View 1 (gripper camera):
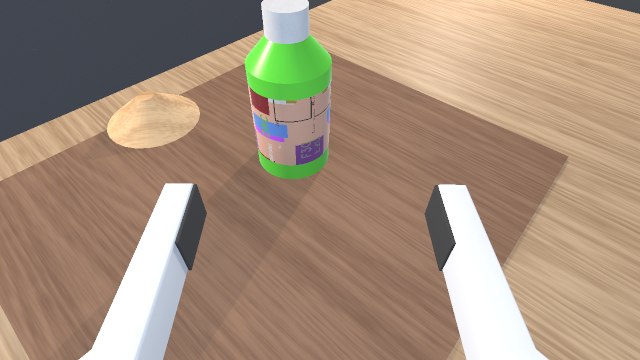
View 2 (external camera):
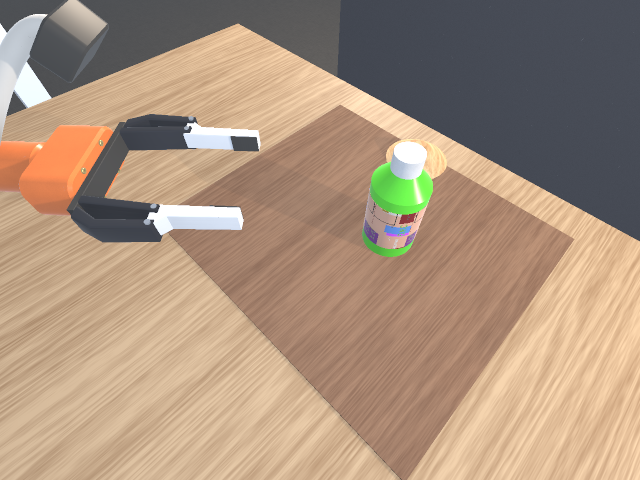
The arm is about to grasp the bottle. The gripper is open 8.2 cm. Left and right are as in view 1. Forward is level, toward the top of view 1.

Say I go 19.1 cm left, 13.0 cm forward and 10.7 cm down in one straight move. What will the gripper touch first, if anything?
The table
